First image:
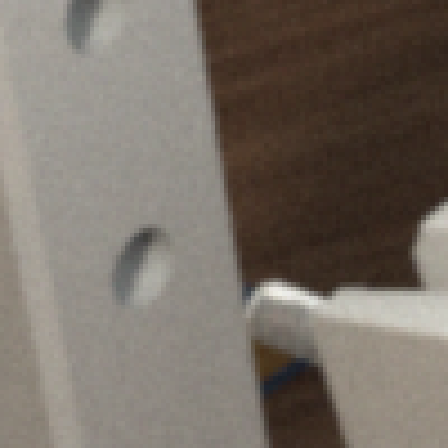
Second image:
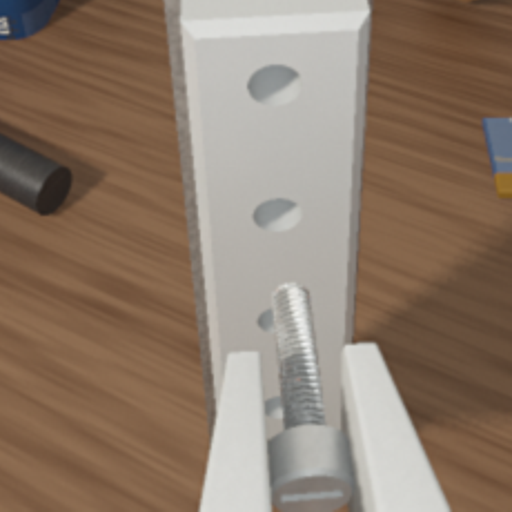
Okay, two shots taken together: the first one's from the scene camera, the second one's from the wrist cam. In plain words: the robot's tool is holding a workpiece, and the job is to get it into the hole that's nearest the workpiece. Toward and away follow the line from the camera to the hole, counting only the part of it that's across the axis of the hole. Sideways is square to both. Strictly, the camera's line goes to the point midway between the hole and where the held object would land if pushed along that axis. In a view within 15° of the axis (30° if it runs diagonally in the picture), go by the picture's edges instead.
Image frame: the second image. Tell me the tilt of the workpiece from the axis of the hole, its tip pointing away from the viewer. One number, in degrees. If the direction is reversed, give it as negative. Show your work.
If it were straight, the workpiece would be seen about 55° from end-on
It's seen about 55° from end-on
Its back end leans 55 - 55 = 0°
Answer: 0
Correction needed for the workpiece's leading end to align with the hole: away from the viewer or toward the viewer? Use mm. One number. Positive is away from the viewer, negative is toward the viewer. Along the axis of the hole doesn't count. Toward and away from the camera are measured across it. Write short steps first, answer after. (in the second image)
The second image: tip at (290, 294), hole at (277, 215)
The first image: tip at (264, 309), hole at (142, 268)
Let g be the gap along the axis, d the offset away from the second image's camera, and s the offset to the right in the second image
s ≈ 0.6 mm
In the second image it looks 7.8 mm out along the axis: 0.77 g + 0.63 d = 7.8
In the first image it looks -0.4 mm across the axis (down is positive): 0.66 d - 0.75 s = -0.4
Solving: g = 10.1 mm, d = 0.1 mm
Answer: -0.1
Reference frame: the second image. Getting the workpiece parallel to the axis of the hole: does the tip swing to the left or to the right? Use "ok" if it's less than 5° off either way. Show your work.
Tip at (290, 294)
10 mm back along its center line: (300, 388)
If it were straight, that would be at (299, 388)
The difference has a component of 0.9 px to the right
At about 10.69 px/mm, that's 0.9 / 10.69 = 0.1 mm
Its back end leans asin(0.1 / 10) = 1° that way, so its tip points to the left
Answer: ok
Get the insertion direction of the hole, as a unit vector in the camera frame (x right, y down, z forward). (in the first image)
[-0.82, -0.19, 0.55]
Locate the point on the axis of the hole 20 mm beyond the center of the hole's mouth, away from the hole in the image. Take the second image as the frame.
(293, 388)
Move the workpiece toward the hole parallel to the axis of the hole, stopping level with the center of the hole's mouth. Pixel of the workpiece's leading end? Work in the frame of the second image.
(282, 215)
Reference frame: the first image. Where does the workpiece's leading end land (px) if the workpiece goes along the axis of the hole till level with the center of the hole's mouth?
(149, 264)
